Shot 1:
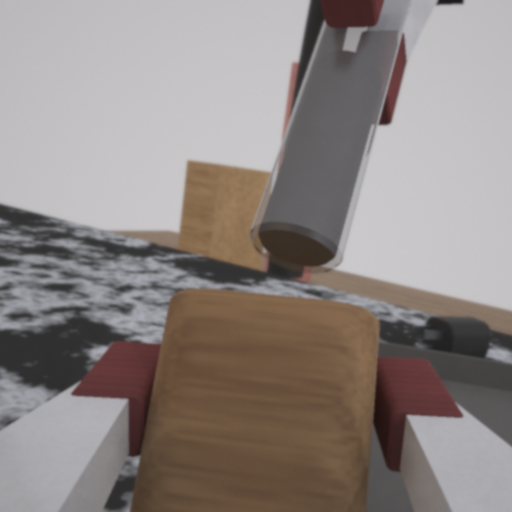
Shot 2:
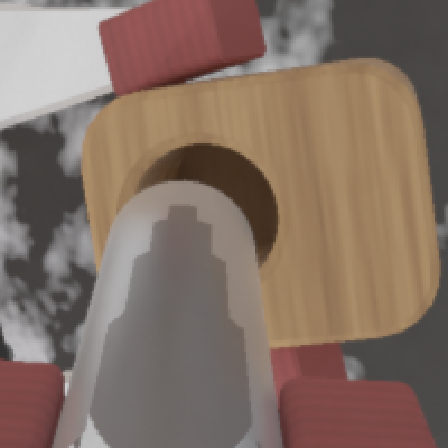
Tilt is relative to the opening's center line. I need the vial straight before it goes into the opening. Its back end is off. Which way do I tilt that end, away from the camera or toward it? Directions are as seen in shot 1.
Toward the camera.
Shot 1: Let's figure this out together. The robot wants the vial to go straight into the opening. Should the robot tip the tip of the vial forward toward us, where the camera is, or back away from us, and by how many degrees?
Back away from us, 7 degrees.
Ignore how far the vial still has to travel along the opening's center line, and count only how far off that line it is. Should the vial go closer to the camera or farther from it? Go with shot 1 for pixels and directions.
Farther
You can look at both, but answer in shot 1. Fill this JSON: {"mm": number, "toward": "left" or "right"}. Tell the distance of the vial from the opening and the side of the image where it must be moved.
{"mm": 2, "toward": "left"}
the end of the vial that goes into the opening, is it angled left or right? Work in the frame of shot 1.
left
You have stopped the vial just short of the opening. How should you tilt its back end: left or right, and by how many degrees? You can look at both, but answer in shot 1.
Left, 9°
